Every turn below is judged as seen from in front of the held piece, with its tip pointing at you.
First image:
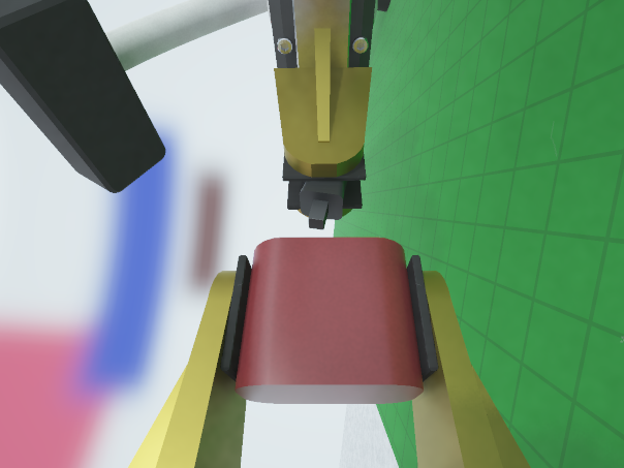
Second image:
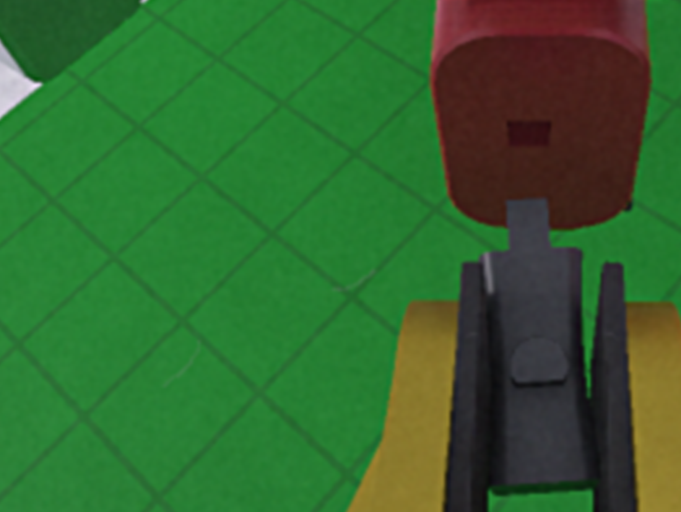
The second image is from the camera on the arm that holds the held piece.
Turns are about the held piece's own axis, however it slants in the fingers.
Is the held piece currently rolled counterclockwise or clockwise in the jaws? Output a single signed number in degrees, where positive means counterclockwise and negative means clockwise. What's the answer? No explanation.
0

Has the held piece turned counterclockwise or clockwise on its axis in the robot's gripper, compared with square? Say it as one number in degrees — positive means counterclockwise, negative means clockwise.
0
